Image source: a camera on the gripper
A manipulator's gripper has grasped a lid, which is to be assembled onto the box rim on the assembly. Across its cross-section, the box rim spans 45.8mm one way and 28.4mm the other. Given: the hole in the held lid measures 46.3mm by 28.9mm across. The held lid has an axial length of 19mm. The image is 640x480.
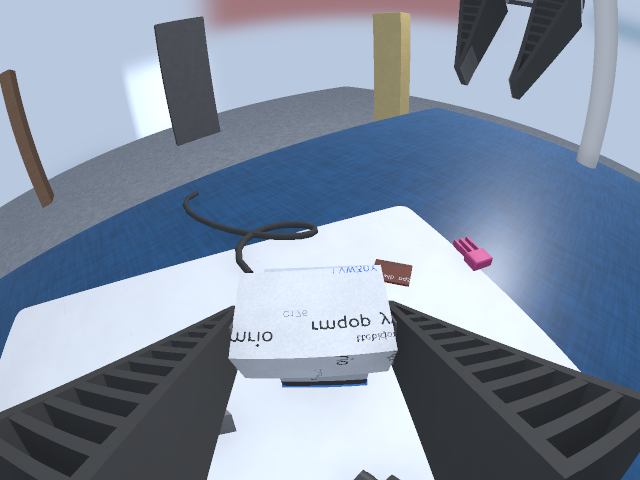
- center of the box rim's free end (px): (316, 294)
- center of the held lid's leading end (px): (314, 336)
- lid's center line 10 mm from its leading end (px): (312, 323)
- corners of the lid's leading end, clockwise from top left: (252, 302), (375, 295), (388, 371), (245, 378)
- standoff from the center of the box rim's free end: 1.1 mm
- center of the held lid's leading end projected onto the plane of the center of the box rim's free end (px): (314, 337)
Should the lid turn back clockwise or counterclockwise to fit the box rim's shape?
clockwise
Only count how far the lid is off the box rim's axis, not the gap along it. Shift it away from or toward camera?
Away
